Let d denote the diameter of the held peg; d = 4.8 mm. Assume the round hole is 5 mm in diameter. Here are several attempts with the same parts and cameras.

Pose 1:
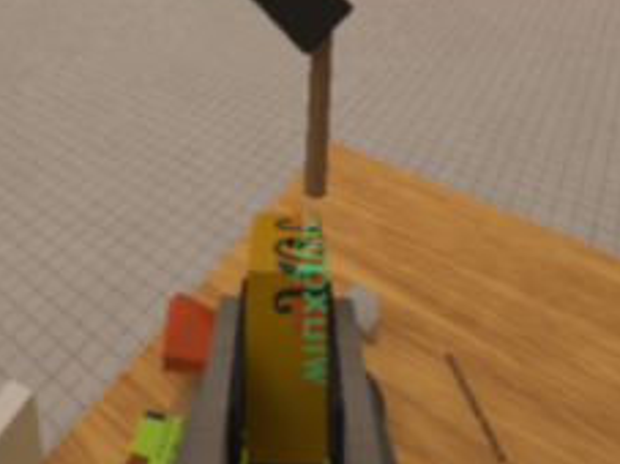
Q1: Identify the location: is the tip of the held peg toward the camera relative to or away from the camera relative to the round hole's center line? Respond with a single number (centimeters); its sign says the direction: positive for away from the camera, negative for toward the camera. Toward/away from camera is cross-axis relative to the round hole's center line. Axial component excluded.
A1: -0.19

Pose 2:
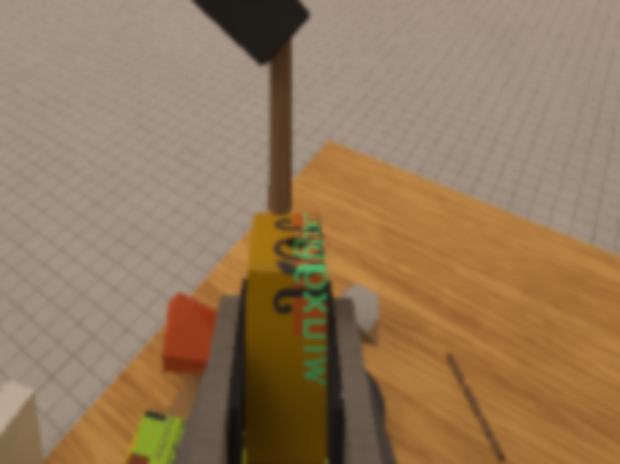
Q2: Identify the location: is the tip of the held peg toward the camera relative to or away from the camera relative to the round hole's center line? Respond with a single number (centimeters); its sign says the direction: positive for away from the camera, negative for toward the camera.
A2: -0.81

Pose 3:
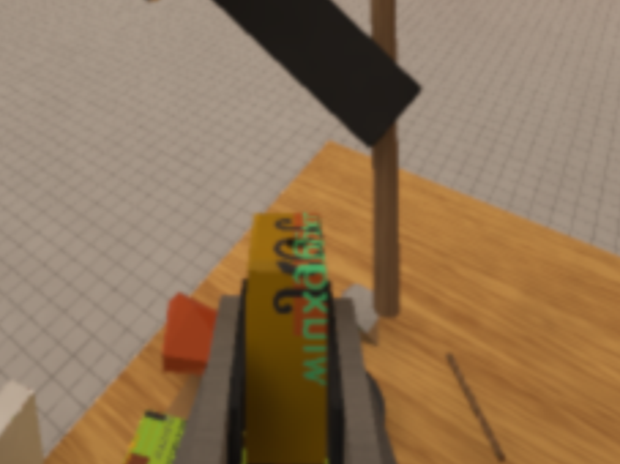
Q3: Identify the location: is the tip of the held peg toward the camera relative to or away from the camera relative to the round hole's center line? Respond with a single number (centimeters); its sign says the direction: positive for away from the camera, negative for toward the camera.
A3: -1.92

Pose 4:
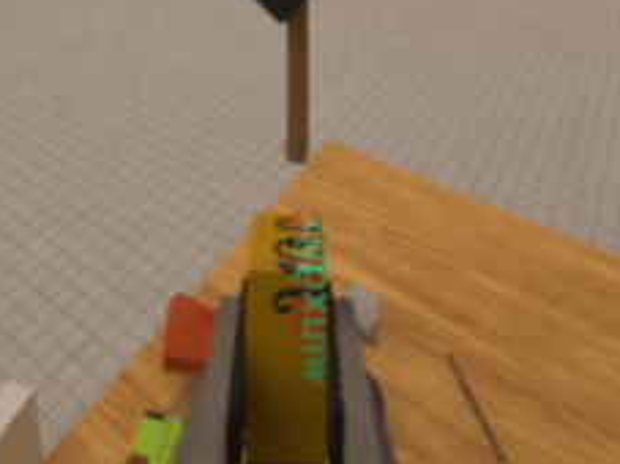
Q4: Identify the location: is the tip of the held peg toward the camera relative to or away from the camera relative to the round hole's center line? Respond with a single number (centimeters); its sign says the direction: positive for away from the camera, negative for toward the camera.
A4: 0.00

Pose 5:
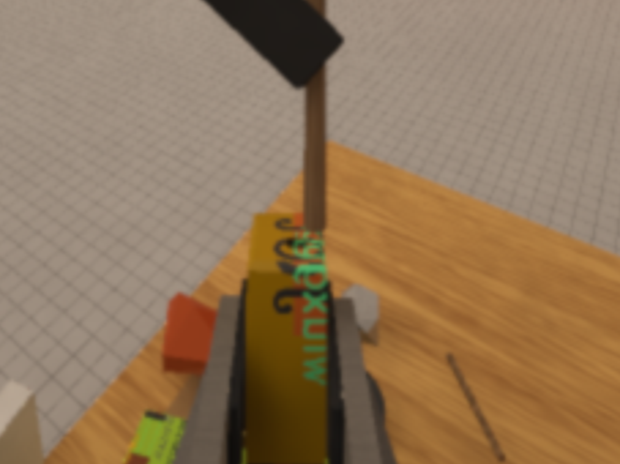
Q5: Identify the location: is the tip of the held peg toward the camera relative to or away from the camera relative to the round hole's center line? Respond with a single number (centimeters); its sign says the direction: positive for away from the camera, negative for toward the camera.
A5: -0.31

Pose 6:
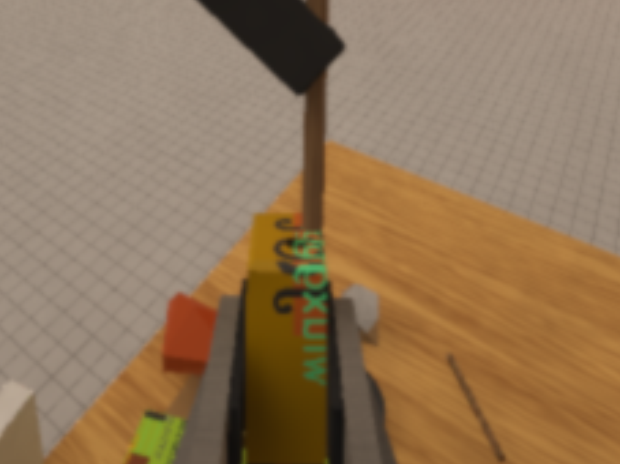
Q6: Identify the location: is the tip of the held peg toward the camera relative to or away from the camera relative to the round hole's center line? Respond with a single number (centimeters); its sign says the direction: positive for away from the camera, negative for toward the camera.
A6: -0.09

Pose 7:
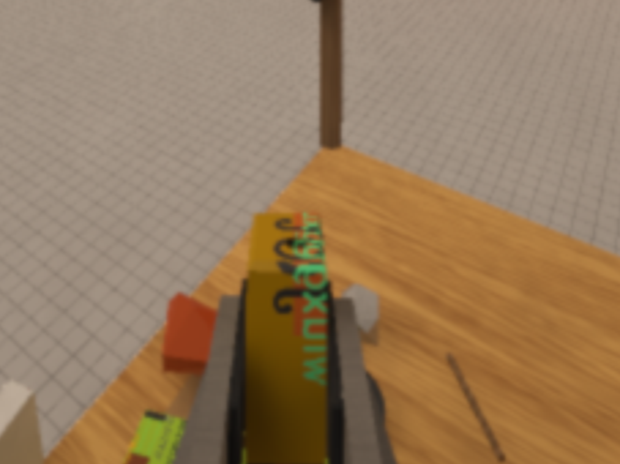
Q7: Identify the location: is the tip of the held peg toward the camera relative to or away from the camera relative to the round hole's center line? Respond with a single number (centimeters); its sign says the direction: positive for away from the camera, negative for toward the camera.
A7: -0.45

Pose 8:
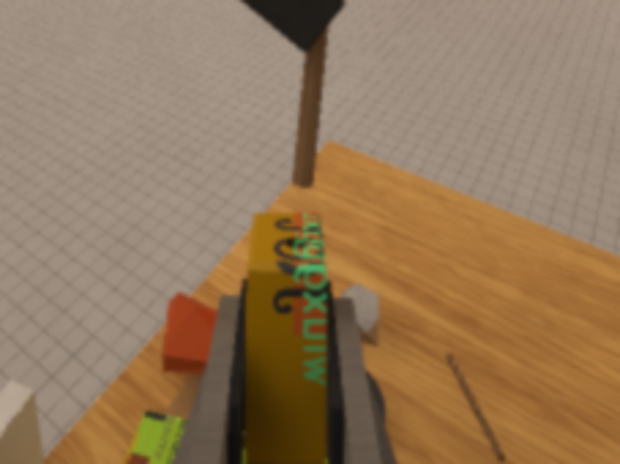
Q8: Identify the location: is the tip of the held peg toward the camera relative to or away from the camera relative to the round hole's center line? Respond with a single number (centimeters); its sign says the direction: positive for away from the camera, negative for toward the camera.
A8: 0.17
